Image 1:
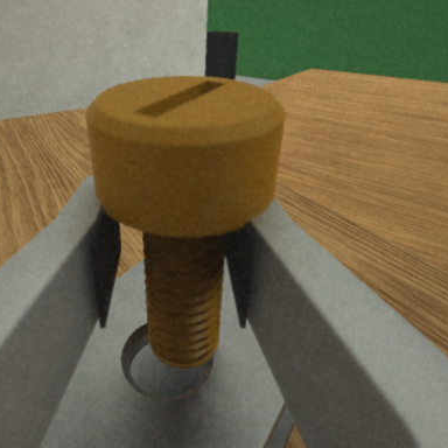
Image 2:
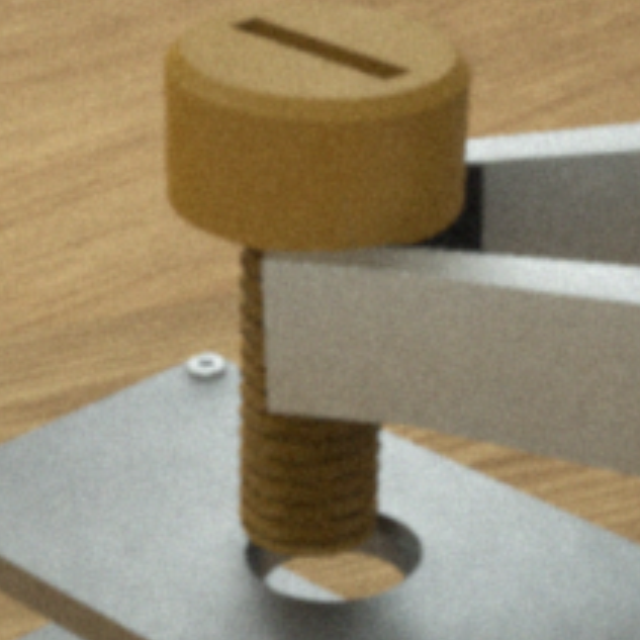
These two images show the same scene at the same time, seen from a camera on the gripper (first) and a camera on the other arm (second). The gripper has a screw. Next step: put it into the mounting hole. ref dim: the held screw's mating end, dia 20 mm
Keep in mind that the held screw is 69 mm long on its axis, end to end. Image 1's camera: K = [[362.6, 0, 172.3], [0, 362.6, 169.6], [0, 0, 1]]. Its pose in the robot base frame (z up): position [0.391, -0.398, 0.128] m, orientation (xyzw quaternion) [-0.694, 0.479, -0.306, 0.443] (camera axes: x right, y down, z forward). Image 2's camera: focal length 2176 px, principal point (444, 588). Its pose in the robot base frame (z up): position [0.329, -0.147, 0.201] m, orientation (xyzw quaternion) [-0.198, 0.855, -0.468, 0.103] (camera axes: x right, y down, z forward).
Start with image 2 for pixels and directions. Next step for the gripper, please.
Swing the screw's top 2 degrees left, pivoting on its leading end. Shift the screw 4 mm right and 5 mm closer to the camera. Then push it straight in.
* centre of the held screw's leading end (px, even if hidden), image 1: (183, 337)
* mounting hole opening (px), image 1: (167, 354)
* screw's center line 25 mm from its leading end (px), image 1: (183, 269)
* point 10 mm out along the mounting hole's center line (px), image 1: (166, 328)
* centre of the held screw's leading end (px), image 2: (308, 523)
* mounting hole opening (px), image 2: (334, 551)
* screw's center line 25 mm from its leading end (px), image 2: (311, 365)
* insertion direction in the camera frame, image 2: [-0.01, 0.84, 0.54]
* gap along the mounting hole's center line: 2 mm
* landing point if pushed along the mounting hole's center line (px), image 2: (308, 533)
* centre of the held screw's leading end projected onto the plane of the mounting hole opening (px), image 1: (183, 341)
